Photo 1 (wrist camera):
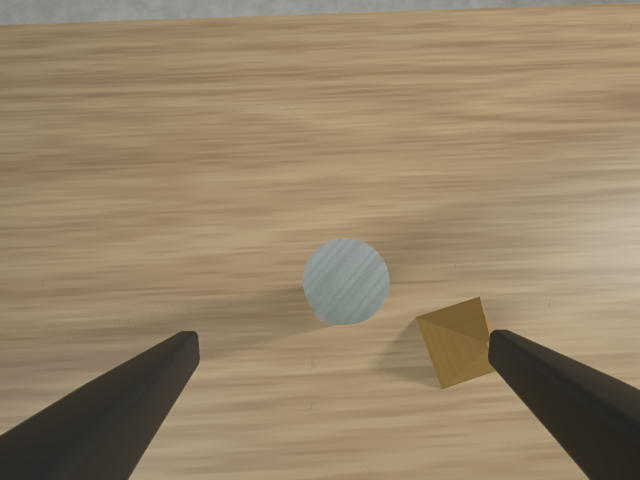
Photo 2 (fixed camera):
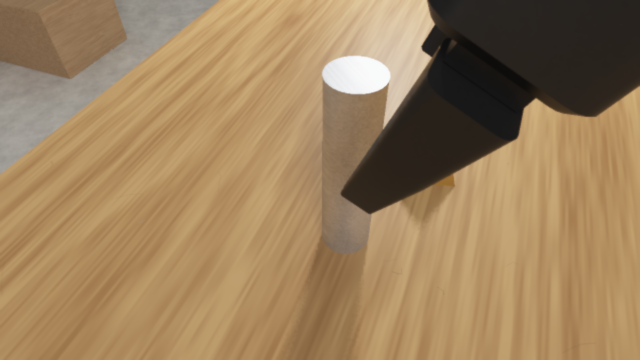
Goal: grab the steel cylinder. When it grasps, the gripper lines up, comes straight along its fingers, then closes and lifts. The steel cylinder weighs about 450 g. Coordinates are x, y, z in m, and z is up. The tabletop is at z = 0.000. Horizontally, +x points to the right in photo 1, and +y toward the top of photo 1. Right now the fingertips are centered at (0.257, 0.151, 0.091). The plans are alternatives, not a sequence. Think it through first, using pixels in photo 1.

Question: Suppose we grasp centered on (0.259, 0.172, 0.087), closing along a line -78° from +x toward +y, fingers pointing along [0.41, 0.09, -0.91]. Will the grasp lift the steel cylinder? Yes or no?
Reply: Open fingertips: (320, 167) and (382, 430)
Their height above the table: 0.087 m
Way in: clear.
The fingers overlap it by 0.022 m from their tips.
Width at the pads: 0.025 m
Once gripped, the pads press on it head-on.
Weight: about 450 g
Center of mass: (337, 295)
The pads can hold that.
Answer: Yes

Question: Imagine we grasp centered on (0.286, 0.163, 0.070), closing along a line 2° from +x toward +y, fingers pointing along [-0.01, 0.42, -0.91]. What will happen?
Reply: Open fingertips: (292, 315) and (530, 308)
Their height above the table: 0.070 m
Way in: clear.
The fingers overlap it by 0.023 m from their tips.
They only catch its edge, so the first finger pushes it aside.
Answer: A finger catches its edge, and pushes it aside.

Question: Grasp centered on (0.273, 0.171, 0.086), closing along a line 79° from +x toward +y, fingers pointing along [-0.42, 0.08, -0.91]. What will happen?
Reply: Open fingertips: (364, 432) and (401, 168)
Their height above the table: 0.086 m
Way in: clear.
The fingers overlap it by 0.008 m from their tips.
They only catch its edge, so the first finger pushes it aside.
Answer: A finger catches its edge, and pushes it aside.
